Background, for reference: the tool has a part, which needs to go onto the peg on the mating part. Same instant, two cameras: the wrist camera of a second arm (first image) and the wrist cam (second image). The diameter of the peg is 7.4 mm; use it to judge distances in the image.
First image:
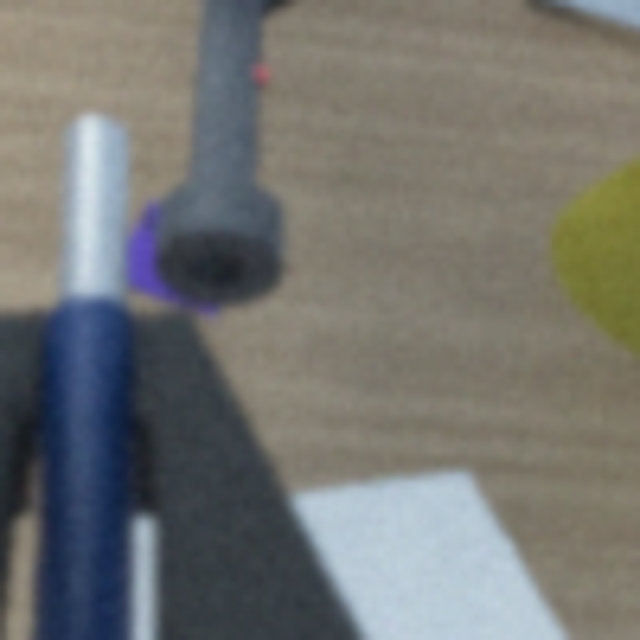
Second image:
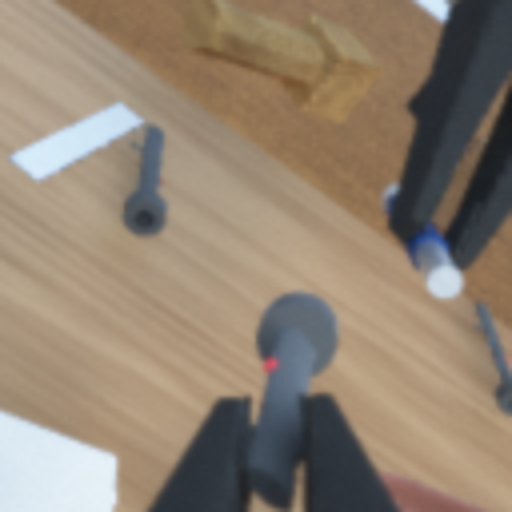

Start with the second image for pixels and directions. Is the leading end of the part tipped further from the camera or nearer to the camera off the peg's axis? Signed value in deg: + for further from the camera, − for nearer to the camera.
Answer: 3
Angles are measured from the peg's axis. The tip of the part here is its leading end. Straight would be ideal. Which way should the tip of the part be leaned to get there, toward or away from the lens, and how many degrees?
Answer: Toward the lens, 3°
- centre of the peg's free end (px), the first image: (95, 138)
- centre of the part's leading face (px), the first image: (217, 270)
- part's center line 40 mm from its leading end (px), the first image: (230, 51)
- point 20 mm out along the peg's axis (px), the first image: (99, 13)
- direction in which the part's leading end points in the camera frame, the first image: [-0.08, 0.75, -0.66]
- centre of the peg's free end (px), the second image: (445, 282)
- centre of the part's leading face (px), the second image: (299, 329)
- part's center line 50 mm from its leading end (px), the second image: (283, 414)
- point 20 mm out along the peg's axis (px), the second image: (461, 310)
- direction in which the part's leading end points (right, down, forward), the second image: [0.05, -0.25, 0.97]
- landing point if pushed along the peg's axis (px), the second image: (299, 325)
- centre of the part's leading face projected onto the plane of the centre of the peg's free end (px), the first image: (218, 286)
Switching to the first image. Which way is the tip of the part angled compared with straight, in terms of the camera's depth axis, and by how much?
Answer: Toward the camera, 2°
